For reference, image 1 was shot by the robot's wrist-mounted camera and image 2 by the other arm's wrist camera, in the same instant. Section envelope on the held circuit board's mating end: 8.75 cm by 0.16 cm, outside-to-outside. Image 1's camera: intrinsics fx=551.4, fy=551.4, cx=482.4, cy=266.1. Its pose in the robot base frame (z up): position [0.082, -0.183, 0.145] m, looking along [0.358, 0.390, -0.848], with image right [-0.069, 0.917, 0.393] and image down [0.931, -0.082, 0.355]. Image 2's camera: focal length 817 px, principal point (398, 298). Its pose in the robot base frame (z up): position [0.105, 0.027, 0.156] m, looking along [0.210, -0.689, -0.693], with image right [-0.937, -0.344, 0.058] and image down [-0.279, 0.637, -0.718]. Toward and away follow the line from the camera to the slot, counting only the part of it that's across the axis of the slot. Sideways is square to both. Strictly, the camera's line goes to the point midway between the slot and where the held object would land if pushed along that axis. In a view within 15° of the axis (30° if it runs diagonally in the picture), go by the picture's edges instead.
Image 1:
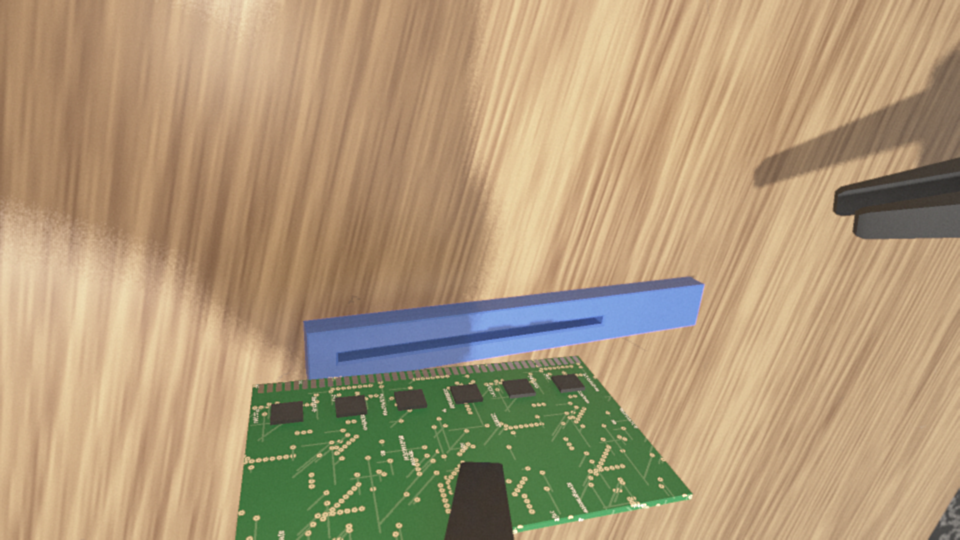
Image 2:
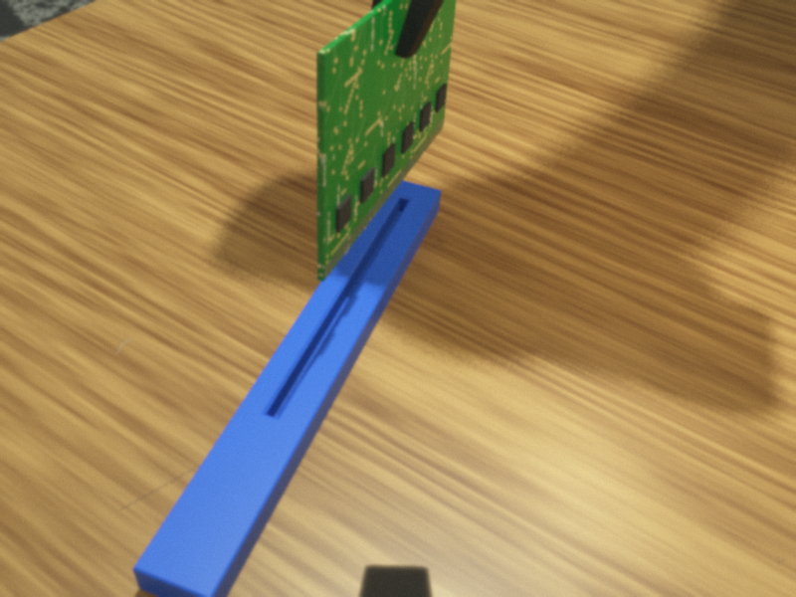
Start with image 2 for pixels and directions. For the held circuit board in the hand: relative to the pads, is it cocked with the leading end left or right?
Right

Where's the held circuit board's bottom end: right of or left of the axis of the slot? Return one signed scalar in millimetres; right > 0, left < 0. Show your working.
Leading end at (389, 193), slot at (347, 290)
Gap along the axis ≈ 16.6 mm
Pushed straight in, it lands at (386, 240)
Its miss has a component of 37.0 px right
Scale that way ≈ 3.68 px/mm
Offset = 37.0 / 3.68 = 10.1 mm
=> +10.1

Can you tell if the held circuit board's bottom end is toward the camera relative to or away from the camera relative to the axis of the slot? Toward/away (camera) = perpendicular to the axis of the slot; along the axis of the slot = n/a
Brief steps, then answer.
Image 2: leading end at (389, 193), slot at (347, 290)
Image 1: leading end at (430, 370), slot at (484, 337)
Let g be the gap along the axis, d the offset away from image 2's camera, and s the offset to the right in image 2
s ≈ 10.1 mm
In image 2 it looks 26.3 mm out along the axis: 0.73 g + 0.69 d - 0.02 s = 26.3
In image 1 it looks -16.7 mm across the axis (right is positive): -0.95 d + 0.32 s = -16.7
Solving: g = 16.5 mm, d = 21.0 mm
=> Away

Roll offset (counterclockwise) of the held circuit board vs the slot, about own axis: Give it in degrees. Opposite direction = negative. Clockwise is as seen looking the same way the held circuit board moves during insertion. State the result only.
-1

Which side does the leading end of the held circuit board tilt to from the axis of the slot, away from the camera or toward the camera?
Toward
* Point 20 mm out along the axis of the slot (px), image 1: (513, 371)
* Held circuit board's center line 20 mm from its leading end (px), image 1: (448, 418)
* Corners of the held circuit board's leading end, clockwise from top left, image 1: (262, 383), (571, 355), (570, 360), (262, 388)
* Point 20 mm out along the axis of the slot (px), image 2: (348, 231)
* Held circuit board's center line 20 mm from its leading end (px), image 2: (393, 124)
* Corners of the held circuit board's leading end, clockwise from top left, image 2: (436, 129), (441, 130), (327, 277), (321, 275)
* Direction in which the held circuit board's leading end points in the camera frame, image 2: [-0.06, 0.79, 0.61]
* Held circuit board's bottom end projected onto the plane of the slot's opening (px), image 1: (412, 341)

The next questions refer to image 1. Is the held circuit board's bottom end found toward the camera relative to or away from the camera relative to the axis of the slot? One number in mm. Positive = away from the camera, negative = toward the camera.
-14.8

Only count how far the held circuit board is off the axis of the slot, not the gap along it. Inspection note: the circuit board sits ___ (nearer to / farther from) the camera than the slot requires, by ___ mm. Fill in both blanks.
Nearer to, 14.8 mm

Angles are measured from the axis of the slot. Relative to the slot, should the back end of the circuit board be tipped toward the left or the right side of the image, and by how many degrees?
Toward the right side, 6 degrees

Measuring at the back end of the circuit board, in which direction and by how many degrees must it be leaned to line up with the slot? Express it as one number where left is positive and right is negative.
-6°
